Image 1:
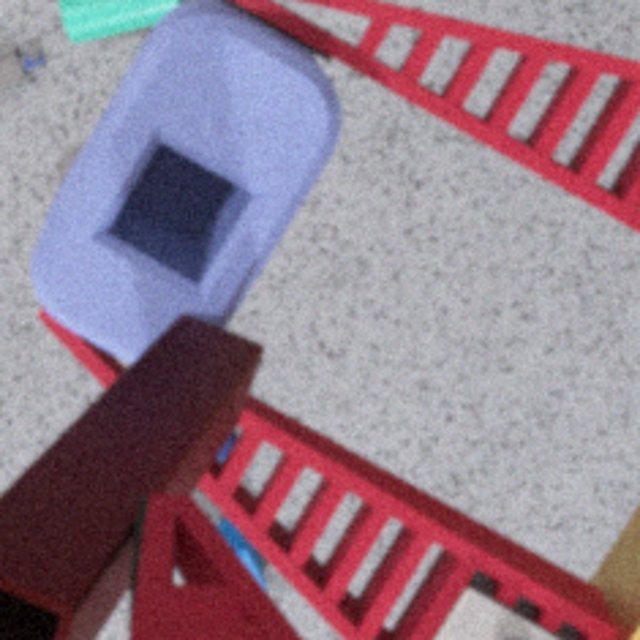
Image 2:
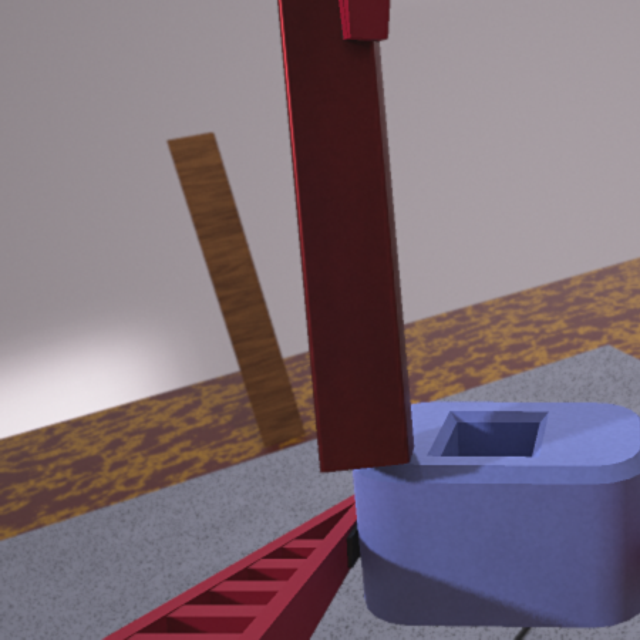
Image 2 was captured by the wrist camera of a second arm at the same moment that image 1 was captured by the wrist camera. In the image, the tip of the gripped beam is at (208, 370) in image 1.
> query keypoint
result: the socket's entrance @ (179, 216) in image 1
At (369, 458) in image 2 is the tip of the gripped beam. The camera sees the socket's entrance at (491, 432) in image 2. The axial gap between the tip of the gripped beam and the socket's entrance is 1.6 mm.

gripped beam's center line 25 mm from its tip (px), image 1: (149, 443)
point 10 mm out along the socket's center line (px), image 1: (179, 238)
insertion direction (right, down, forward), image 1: [0.00, -0.17, 0.98]
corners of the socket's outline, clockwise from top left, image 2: (456, 414), (539, 414), (530, 452), (438, 451)
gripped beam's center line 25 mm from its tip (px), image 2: (351, 250)
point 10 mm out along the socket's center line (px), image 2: (488, 361)
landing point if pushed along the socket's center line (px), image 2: (370, 471)
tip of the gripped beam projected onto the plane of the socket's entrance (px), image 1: (208, 365)
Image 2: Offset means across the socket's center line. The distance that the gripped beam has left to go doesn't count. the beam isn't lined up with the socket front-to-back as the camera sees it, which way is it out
forward, toward the camera
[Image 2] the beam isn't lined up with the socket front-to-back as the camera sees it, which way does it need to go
back, away from the camera
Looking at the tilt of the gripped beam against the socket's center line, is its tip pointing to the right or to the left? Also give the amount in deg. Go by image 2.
1 degree right
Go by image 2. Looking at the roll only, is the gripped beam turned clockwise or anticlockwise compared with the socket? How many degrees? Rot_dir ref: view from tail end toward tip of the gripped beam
12 degrees anticlockwise
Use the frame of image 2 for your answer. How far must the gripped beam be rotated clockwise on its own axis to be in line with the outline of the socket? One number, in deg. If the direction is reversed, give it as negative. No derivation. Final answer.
12
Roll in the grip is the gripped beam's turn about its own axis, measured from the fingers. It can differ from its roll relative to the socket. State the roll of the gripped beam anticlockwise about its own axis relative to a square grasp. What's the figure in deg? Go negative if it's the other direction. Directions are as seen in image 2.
-18
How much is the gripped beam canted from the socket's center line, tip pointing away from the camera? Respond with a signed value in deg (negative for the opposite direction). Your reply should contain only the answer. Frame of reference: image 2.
-14
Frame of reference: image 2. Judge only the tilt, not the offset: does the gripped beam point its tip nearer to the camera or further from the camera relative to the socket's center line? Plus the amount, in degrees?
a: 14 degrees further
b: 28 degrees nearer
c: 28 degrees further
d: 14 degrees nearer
d
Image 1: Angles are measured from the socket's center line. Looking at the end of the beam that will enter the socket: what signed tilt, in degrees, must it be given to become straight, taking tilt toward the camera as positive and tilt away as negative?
3°
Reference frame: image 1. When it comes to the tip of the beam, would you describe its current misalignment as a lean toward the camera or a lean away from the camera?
Away
